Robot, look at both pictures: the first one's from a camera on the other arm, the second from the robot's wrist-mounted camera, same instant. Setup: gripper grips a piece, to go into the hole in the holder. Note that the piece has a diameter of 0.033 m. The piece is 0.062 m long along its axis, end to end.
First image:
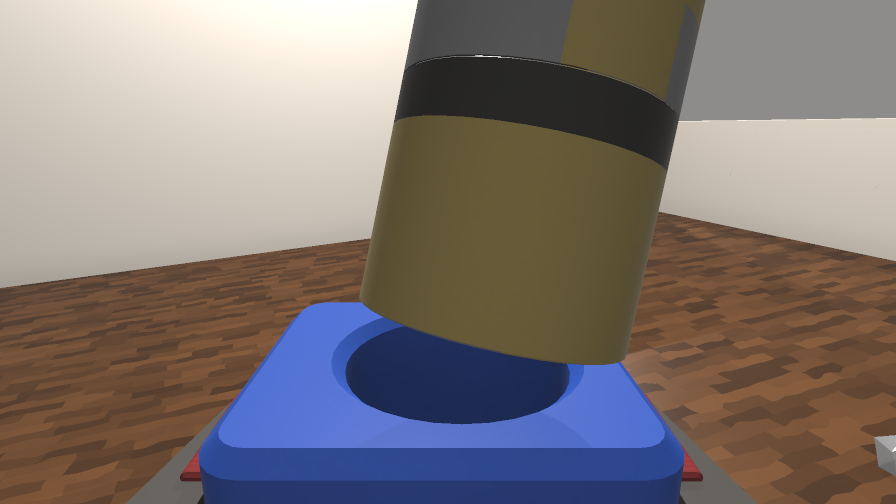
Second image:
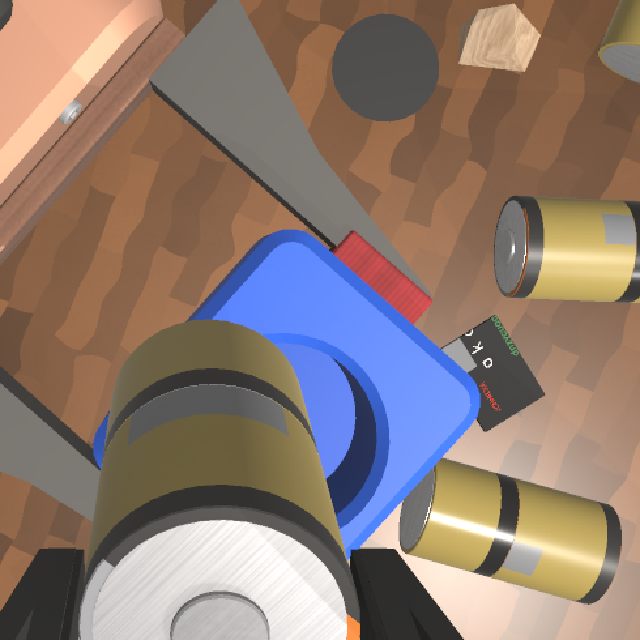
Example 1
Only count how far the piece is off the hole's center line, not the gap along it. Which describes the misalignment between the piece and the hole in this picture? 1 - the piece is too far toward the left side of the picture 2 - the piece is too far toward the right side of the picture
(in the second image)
1
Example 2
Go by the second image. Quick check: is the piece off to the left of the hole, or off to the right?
It's off to the left.
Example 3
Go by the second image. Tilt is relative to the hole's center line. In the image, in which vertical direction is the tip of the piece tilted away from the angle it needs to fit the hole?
Up
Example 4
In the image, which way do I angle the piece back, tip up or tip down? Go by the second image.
Tip down
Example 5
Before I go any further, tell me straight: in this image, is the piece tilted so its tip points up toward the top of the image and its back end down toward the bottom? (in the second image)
Yes
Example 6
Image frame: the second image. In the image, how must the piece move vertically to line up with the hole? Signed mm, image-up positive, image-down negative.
-8 mm
